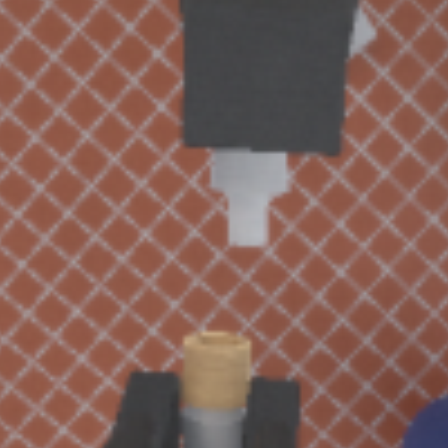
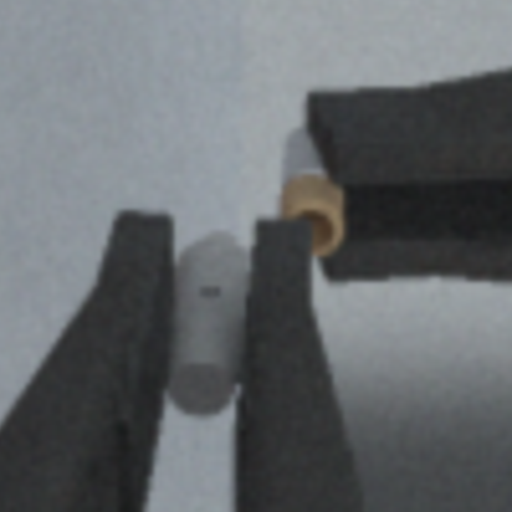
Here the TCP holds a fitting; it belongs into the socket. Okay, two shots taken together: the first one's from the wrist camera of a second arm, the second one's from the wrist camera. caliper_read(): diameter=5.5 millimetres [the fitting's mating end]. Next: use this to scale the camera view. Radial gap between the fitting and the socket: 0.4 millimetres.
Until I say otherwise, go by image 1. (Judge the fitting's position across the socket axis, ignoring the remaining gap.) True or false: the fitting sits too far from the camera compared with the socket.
True
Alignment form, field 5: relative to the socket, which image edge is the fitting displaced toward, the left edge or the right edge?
Right edge
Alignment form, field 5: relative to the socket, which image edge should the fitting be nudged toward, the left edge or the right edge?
Left edge
